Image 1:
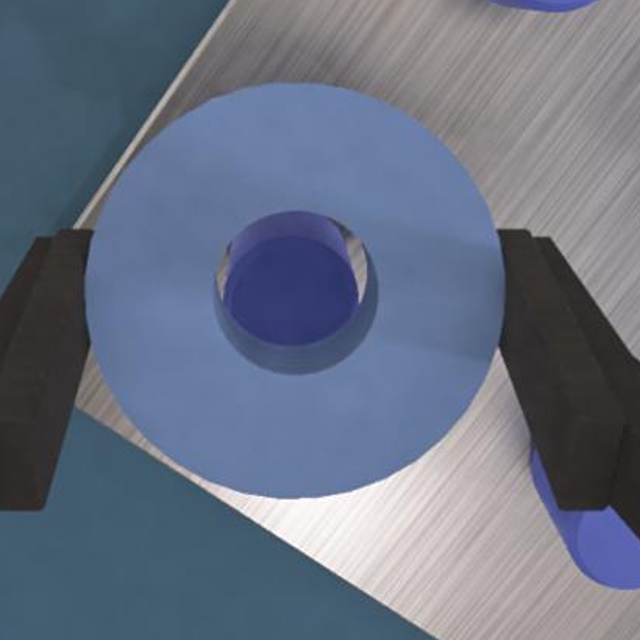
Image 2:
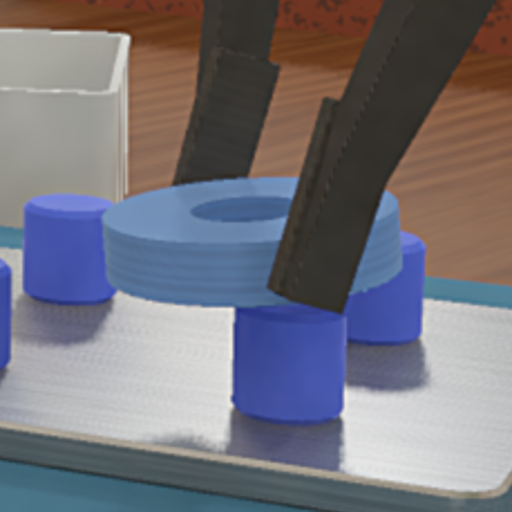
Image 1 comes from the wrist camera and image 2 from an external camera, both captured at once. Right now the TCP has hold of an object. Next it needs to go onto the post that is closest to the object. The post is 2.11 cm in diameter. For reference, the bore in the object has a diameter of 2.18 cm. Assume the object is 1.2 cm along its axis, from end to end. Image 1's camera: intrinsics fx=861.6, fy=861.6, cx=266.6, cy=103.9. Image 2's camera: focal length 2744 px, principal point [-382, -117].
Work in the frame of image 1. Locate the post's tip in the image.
[291, 305]
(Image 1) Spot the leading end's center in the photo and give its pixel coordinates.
[291, 271]
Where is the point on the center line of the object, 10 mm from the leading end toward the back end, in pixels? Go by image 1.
[295, 289]
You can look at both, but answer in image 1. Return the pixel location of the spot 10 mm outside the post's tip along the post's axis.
[293, 331]
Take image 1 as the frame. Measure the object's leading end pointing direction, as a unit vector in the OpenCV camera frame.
[-0.02, -0.04, 1.00]
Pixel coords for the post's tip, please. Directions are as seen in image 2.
[290, 302]
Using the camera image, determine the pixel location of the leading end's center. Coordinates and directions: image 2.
[253, 270]
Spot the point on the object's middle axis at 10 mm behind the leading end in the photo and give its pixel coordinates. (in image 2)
[249, 219]
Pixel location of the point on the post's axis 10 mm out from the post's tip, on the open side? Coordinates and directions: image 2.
[291, 251]
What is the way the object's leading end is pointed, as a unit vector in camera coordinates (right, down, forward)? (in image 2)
[0.10, 0.99, 0.09]
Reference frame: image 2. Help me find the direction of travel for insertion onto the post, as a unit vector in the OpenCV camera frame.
[-0.01, 1.00, 0.09]
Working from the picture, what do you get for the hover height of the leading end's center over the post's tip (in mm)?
6
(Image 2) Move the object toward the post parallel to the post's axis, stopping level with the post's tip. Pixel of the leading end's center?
[252, 303]
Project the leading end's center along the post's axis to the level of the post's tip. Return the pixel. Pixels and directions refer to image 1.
[290, 257]
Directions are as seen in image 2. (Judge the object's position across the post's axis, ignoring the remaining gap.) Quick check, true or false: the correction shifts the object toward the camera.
False
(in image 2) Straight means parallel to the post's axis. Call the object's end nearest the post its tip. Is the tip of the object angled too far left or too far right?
Too far right
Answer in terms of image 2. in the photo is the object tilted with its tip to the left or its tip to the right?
right
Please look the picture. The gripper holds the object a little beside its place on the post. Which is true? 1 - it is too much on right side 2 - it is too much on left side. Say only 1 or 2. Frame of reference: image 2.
2
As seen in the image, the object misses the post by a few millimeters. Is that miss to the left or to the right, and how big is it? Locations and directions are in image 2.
To the left, 7 mm
